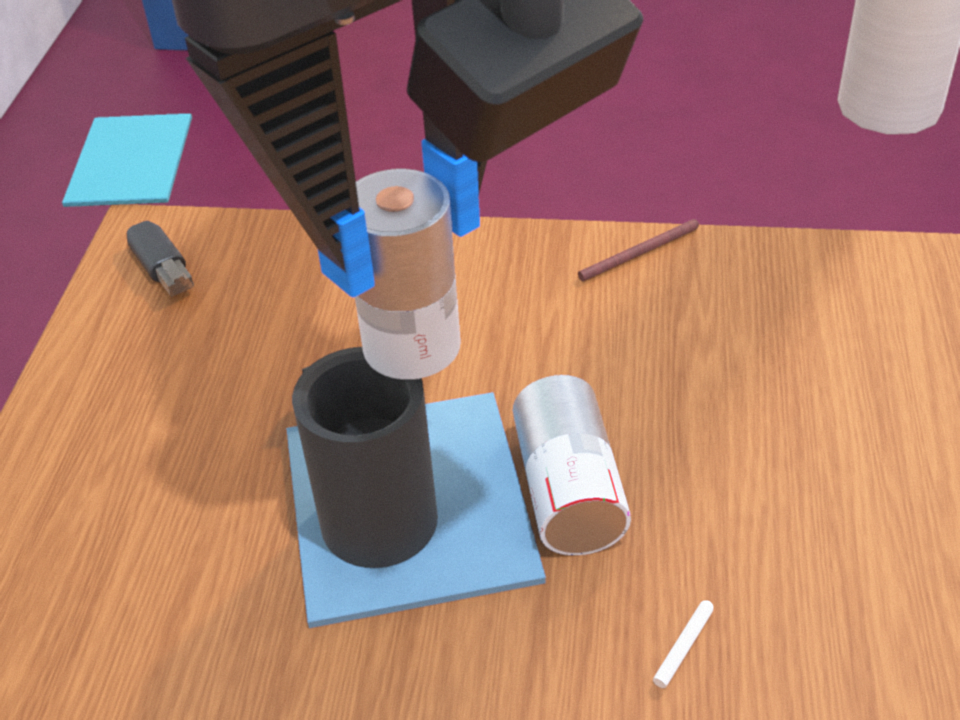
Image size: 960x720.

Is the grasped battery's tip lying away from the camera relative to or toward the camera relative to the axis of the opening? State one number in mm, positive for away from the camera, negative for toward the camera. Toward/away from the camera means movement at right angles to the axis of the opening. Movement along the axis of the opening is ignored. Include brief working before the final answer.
Leading end at (411, 345), opening at (357, 392)
Gap along the axis ≈ 6.8 mm
Pushed straight in, it lands at (413, 359)
Its miss has a component of 24.9 px away from the camera
Scale that way ≈ 2.1 px/mm
Offset = 24.9 / 2.1 = 11.9 mm
Answer: 11.9
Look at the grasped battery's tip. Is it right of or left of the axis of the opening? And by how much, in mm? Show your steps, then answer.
Leading end at (411, 345), opening at (357, 392)
Gap along the axis ≈ 6.8 mm
Pushed straight in, it lands at (413, 359)
Its miss has a component of 59.6 px right
Scale that way ≈ 2.97 px/mm
Offset = 59.6 / 2.97 = 20.1 mm
Answer: 20.1 mm right
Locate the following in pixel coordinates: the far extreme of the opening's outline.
(353, 356)
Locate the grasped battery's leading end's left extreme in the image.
(363, 351)
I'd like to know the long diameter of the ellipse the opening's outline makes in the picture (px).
104
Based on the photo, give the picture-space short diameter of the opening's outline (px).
74
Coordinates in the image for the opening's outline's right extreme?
(409, 385)
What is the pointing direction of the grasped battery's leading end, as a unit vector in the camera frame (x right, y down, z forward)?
[0.04, 0.71, 0.70]
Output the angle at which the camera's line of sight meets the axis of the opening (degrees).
44
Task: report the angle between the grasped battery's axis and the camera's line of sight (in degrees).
46
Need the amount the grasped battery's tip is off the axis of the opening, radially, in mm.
23.3
